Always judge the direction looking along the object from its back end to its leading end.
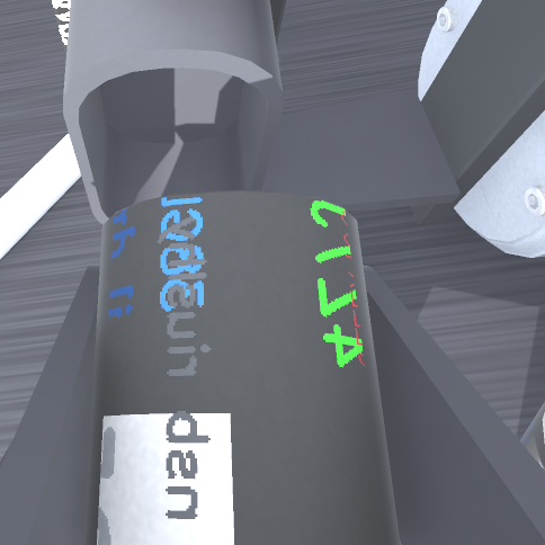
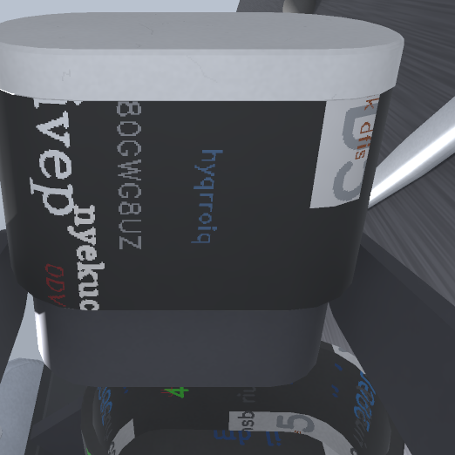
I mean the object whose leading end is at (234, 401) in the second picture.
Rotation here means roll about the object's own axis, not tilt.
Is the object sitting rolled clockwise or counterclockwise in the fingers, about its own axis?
Counterclockwise
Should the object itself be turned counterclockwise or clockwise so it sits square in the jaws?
Clockwise
